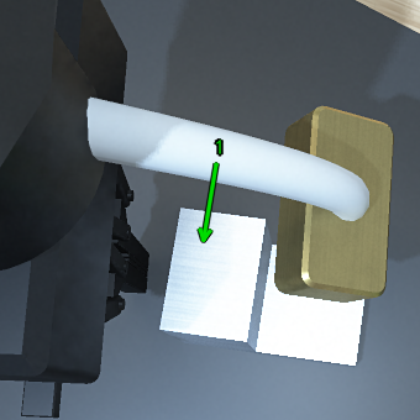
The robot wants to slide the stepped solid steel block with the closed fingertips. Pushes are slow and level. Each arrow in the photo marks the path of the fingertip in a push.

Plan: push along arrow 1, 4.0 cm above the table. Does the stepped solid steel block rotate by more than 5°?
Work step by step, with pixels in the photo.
The push goes from [216, 164] to [203, 240].
In the photo, it goes mostly down.
The center of mass is at [241, 290]. Projected to the push's height, it's at [237, 283].
The push's line passes left of the center of mass.
Pushing down, left of the center of mass, turns it counterclockwise.
Answer: Yes.
